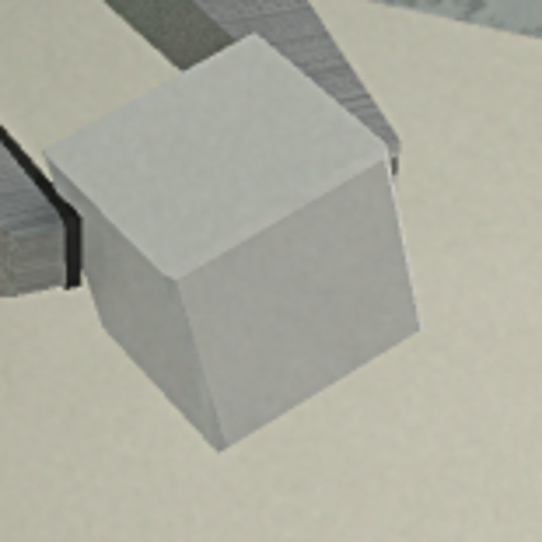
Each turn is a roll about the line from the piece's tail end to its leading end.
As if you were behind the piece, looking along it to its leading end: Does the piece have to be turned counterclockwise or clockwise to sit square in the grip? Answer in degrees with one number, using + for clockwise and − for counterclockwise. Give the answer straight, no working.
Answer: -18
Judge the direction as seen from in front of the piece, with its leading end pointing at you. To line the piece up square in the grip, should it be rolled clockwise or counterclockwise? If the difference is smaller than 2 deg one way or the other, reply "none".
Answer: clockwise
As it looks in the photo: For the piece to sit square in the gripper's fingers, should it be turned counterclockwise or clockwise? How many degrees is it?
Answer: 18 deg clockwise
